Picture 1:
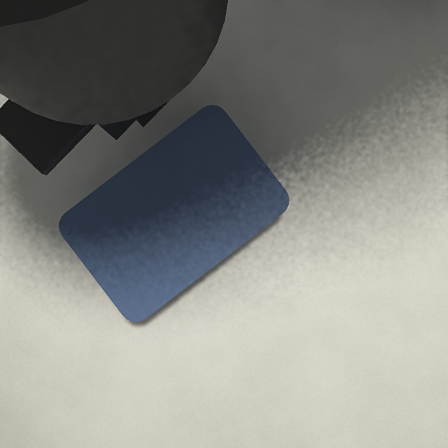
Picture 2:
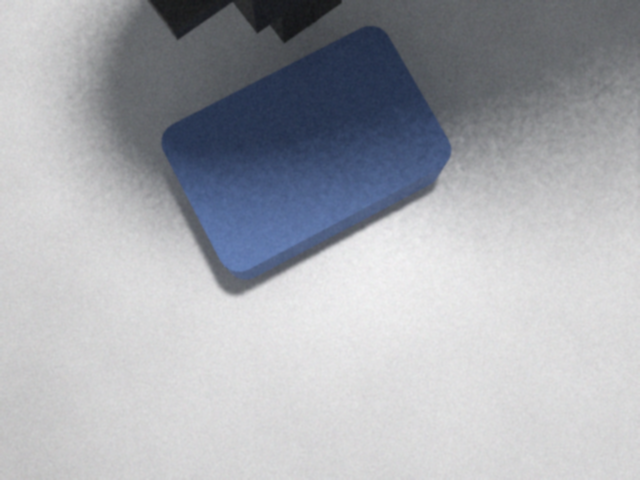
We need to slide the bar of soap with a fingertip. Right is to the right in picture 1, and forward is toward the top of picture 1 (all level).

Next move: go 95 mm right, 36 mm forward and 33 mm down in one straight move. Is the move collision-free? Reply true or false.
false
